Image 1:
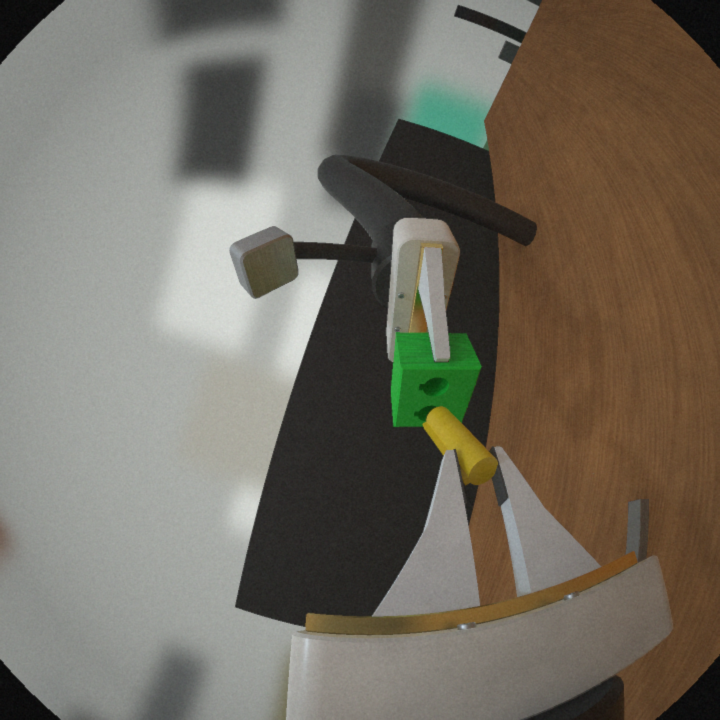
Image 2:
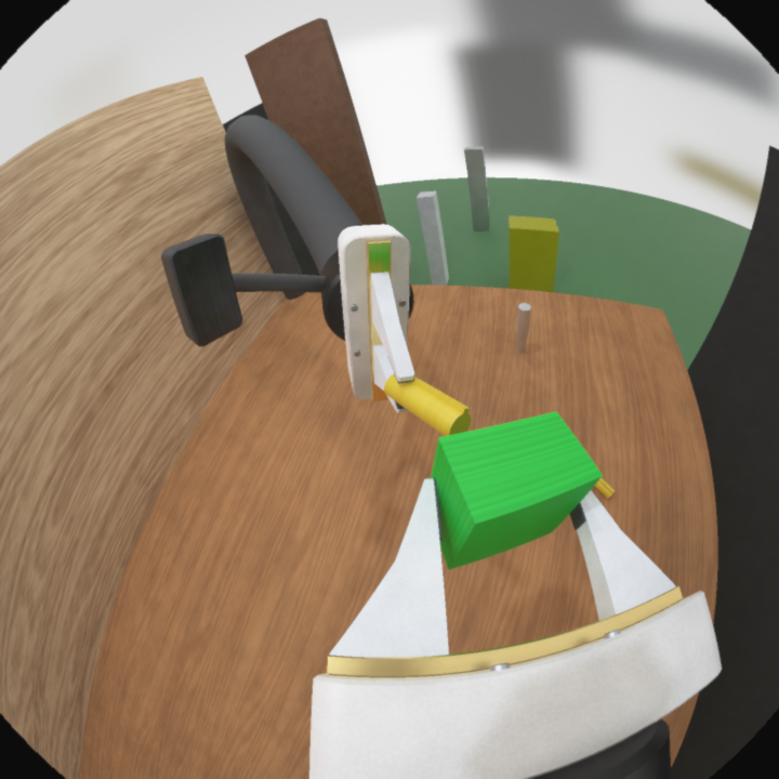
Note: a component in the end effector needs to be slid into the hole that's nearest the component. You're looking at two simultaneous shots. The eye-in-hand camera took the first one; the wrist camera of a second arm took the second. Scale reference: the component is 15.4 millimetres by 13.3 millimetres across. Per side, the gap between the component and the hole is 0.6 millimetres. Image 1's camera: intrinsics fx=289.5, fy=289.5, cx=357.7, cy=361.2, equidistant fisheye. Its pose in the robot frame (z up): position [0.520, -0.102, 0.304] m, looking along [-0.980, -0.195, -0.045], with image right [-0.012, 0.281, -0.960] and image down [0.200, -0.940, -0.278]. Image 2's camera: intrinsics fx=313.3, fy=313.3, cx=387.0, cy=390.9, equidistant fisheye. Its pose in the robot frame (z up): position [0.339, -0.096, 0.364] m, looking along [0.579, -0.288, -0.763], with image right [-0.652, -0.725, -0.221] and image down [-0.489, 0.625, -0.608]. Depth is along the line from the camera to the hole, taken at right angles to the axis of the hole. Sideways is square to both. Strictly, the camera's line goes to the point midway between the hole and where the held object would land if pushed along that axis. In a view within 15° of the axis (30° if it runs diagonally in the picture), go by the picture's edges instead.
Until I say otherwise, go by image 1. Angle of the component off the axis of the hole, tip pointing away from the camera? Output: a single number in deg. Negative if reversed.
19

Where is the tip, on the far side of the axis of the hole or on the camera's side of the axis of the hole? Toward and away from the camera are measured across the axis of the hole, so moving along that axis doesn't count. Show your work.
Image 1: tip at [438, 418], hole at [435, 387]
Image 2: tip at [460, 427], hole at [464, 463]
Let g be the gap along the axis, d the offset away from image 1's camera, and s the offset to the right in image 1
s ≈ -2.4 mm
In image 1 it looks 15.9 mm out along the axis: 0.72 g + 0.69 d + 0.01 s = 15.9
In image 2 it looks 14.5 mm out along the axis: 0.87 g - 0.34 d - 0.36 s = 14.5
Solving: g = 17.5 mm, d = 4.8 mm
Final answer: far side

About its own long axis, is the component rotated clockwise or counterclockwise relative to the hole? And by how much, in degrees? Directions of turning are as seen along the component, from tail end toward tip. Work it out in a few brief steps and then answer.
Across its tip, its midline runs from [425, 425] to [451, 411]
Matched to the hole, that would run from [424, 420] to [451, 416]
So it's rolled about 23° counterclockwise
Final answer: counterclockwise, 23°

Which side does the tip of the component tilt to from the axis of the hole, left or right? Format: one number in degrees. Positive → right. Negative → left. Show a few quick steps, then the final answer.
Tip at [438, 418]
30 mm back along its center line: [465, 449]
If it were straight, that would be at [448, 469]
The difference has a component of 19.7 px right
At about 2.27 px/mm, that's 19.7 / 2.27 = 8.7 mm
Its tail end leans asin(8.7 / 30) = 17° that way, so its tip points left
Final answer: -17

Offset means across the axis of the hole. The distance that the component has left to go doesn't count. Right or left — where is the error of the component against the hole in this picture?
Left

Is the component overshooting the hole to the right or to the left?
left
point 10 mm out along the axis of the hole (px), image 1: [439, 400]
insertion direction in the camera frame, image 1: [0.02, -0.63, 0.77]
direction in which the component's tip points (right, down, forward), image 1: [-0.15, -0.28, 0.95]
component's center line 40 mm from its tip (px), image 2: [402, 389]
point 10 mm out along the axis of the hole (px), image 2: [455, 444]
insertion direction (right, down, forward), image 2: [0.22, 0.64, -0.73]
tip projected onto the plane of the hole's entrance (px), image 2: [476, 459]
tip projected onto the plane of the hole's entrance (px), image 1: [433, 393]
